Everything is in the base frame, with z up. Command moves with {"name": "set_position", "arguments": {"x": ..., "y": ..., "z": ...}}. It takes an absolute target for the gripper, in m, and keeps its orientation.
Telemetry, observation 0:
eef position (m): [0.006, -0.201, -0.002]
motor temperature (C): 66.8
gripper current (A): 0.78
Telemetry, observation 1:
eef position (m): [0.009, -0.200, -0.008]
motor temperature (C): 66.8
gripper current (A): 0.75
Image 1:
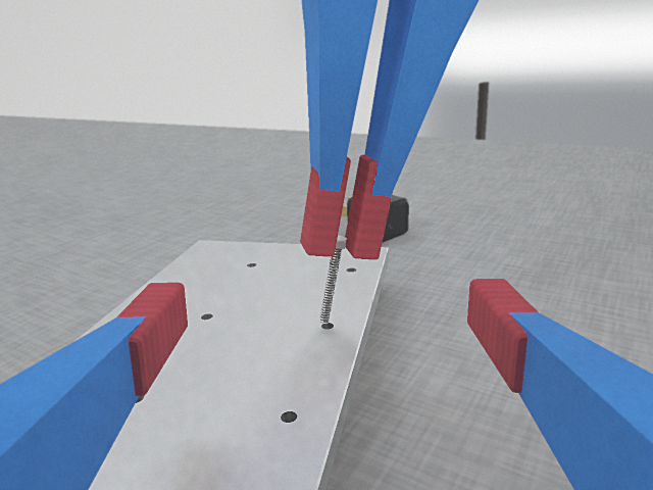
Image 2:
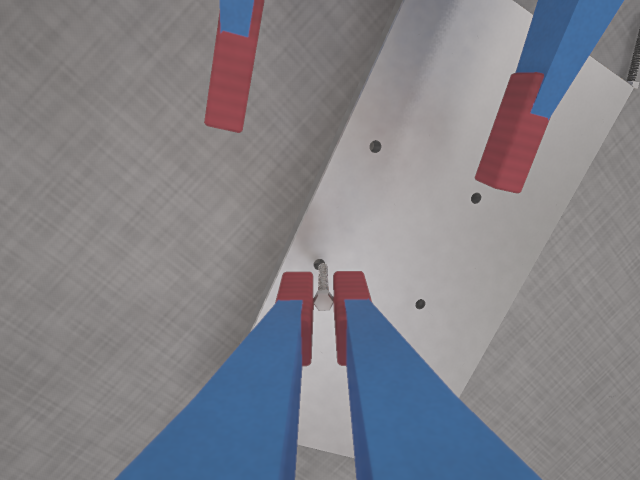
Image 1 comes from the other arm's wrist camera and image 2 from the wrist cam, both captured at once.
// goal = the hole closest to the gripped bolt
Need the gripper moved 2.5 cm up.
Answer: {"name": "set_position", "arguments": {"x": 0.009, "y": -0.200, "z": 0.017}}
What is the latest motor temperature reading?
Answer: 66.8 C
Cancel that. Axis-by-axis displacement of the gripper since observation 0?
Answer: [0.003, 0.001, -0.006]
